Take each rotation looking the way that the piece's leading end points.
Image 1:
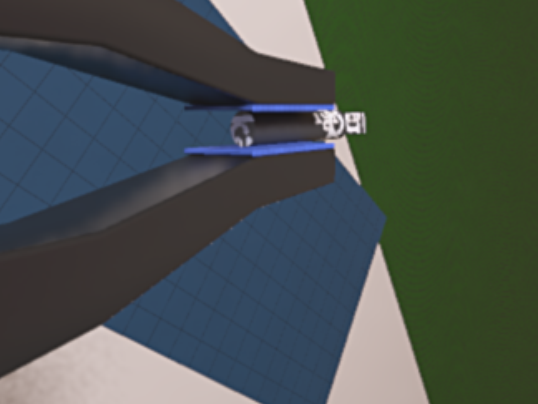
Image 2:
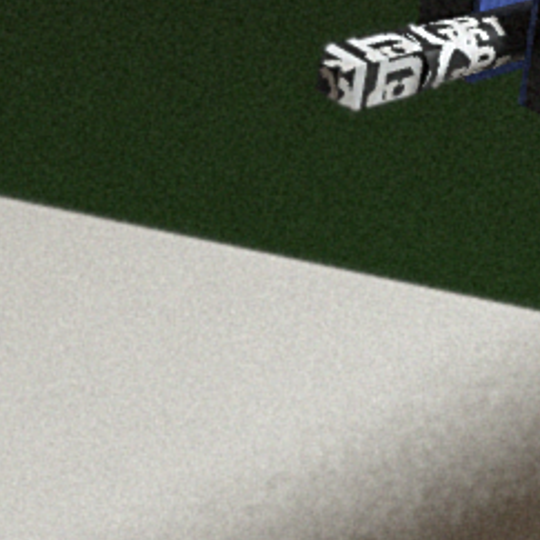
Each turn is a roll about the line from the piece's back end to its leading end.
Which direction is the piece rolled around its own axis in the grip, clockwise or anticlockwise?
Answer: Anticlockwise
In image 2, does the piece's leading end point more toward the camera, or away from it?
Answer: Toward
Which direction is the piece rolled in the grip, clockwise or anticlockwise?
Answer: Anticlockwise
